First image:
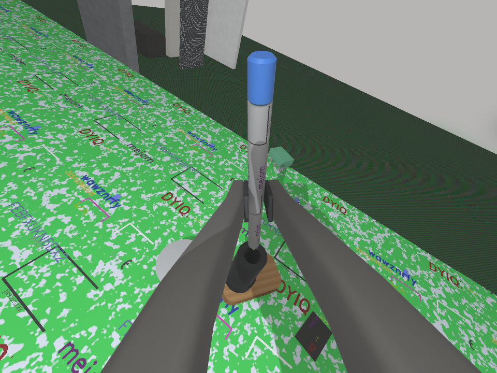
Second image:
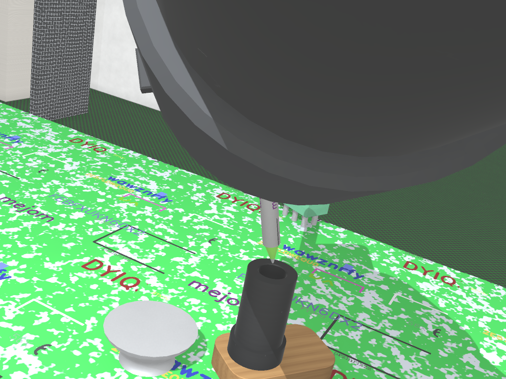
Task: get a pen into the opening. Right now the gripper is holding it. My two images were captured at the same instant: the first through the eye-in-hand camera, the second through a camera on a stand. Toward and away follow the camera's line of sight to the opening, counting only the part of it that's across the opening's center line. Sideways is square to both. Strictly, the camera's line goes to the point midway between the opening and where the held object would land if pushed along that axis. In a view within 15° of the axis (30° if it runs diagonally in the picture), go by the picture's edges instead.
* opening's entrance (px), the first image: [252, 255]
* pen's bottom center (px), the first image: [253, 249]
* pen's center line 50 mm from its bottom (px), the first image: [255, 217]
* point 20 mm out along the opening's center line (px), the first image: [259, 243]
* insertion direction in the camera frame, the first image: [-0.25, 0.67, 0.70]
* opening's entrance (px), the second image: [272, 271]
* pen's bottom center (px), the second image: [272, 262]
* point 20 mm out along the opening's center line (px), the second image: [280, 235]
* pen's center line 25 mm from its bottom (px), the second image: [270, 219]
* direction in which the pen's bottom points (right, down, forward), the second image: [0.07, 0.88, 0.46]
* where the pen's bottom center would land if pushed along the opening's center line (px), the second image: [271, 267]
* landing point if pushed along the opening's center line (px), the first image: [252, 251]
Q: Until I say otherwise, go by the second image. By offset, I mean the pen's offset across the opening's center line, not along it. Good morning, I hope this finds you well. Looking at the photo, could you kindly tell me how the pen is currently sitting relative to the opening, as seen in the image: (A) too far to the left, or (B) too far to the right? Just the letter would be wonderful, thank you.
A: A
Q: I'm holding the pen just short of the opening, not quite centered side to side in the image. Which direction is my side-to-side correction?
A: Rightward.
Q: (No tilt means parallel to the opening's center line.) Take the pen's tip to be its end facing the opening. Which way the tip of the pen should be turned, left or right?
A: It should be turned to the left.
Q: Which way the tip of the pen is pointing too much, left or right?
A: It points too much to the right.
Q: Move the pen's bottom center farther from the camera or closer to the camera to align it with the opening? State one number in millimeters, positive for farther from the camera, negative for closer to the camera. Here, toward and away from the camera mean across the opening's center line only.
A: -3.1
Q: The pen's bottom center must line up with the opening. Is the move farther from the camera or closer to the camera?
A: closer
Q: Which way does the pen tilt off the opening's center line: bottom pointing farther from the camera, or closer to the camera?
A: farther
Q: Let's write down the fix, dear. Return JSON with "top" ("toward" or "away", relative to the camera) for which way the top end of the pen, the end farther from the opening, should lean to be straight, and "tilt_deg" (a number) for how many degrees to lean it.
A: {"top": "away", "tilt_deg": 8}
